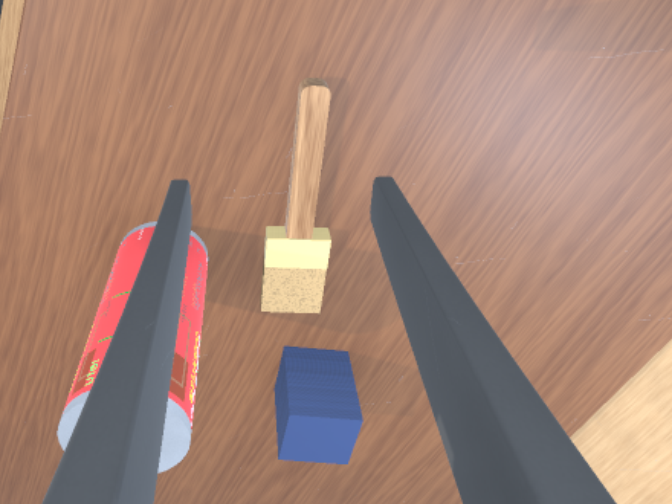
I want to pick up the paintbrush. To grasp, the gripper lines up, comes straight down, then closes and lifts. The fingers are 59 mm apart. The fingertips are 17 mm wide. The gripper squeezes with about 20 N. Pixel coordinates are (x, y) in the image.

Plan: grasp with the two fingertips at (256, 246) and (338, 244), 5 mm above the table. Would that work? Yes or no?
Yes
